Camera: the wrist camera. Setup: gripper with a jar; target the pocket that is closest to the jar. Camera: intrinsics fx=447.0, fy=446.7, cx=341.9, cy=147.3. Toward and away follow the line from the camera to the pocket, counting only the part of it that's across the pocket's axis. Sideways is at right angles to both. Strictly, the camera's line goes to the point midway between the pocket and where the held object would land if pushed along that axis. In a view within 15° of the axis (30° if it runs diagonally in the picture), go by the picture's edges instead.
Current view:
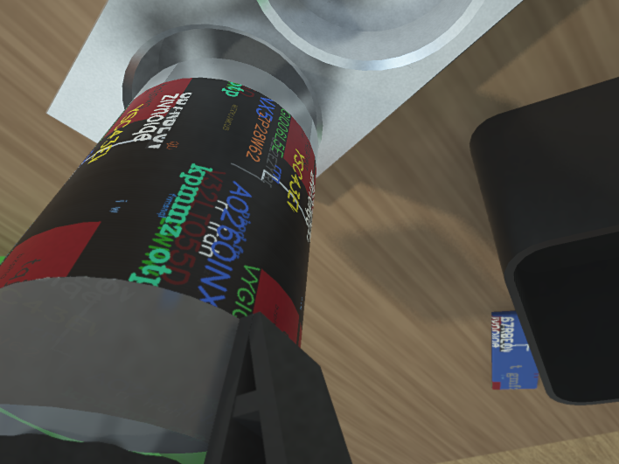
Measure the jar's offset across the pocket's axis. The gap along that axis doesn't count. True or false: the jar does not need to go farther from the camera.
True
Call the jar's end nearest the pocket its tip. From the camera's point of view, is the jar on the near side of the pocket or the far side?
The far side.
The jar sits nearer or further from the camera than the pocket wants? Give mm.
Further, 0.6 mm.
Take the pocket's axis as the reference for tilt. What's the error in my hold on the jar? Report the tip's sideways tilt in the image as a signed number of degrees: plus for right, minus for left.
-2°
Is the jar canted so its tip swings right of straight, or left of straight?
Left
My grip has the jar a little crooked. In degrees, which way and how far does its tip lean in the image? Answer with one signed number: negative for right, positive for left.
2°
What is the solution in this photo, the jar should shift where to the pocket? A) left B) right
A
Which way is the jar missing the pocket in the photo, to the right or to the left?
It's missing it to the right.
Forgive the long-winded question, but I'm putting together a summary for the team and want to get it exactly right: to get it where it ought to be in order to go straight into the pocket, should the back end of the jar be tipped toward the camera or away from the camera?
Away
